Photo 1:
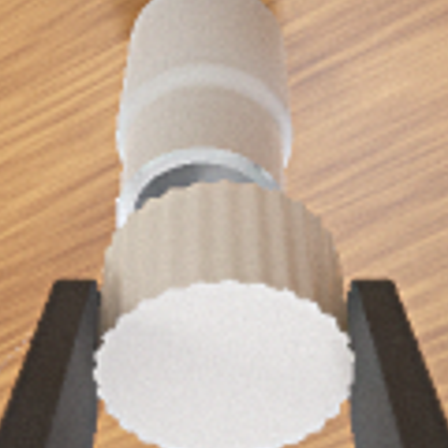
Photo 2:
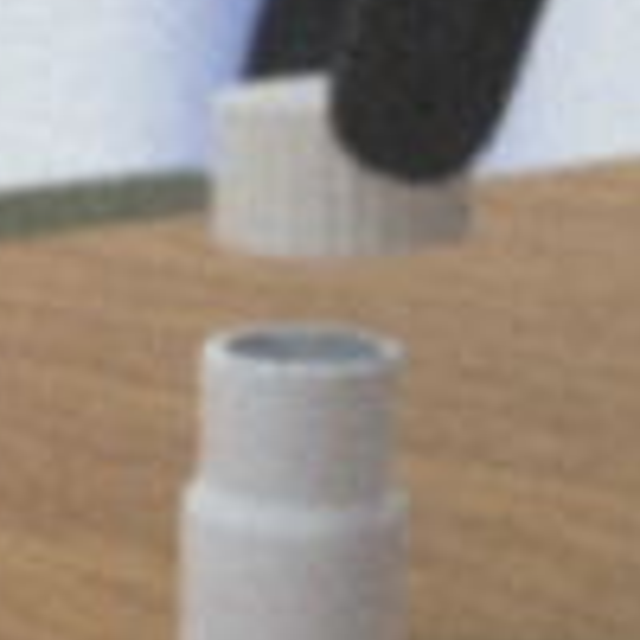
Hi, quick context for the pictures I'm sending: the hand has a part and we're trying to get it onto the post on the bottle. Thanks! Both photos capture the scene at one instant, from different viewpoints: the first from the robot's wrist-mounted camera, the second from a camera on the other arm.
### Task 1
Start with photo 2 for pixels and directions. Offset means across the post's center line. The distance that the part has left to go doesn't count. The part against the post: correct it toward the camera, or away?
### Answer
away

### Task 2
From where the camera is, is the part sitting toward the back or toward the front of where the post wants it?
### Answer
front

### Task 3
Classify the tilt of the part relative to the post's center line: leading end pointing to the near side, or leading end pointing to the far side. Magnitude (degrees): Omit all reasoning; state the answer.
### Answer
far side, 2°

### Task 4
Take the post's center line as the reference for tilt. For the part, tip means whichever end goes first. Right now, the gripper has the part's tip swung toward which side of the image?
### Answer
Right

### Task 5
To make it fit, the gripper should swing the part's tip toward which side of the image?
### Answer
Left
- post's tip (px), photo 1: (202, 220)
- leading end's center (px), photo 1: (221, 271)
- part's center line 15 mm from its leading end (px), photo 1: (224, 354)
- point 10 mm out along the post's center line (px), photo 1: (201, 262)
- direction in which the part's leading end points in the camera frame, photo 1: [-0.02, -0.54, 0.84]
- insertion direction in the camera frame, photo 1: [0.00, -0.49, 0.87]
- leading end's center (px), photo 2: (342, 232)
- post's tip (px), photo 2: (302, 346)
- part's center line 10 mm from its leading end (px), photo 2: (342, 156)
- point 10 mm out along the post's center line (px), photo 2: (306, 274)
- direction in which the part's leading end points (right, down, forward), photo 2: [0.06, 0.94, 0.34]
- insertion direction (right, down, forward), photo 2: [0.01, 0.95, 0.31]
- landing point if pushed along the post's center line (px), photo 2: (335, 350)
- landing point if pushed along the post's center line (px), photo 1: (222, 201)
